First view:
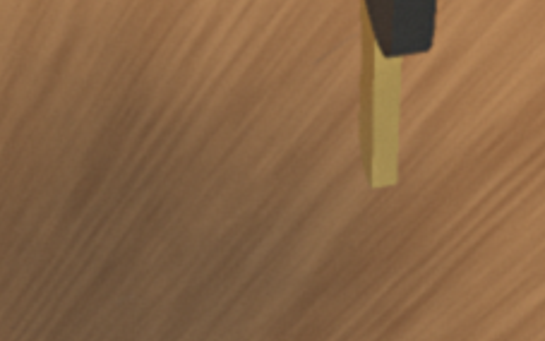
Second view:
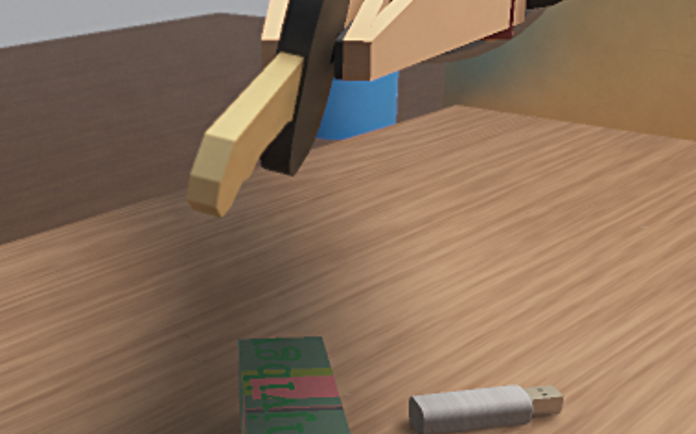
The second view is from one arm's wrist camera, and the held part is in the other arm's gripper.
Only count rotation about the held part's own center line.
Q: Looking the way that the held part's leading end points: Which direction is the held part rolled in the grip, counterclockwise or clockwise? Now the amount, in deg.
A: Counterclockwise, 11.6°
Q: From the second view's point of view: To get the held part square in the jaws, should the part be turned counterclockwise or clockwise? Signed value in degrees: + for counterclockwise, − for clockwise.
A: +11.6
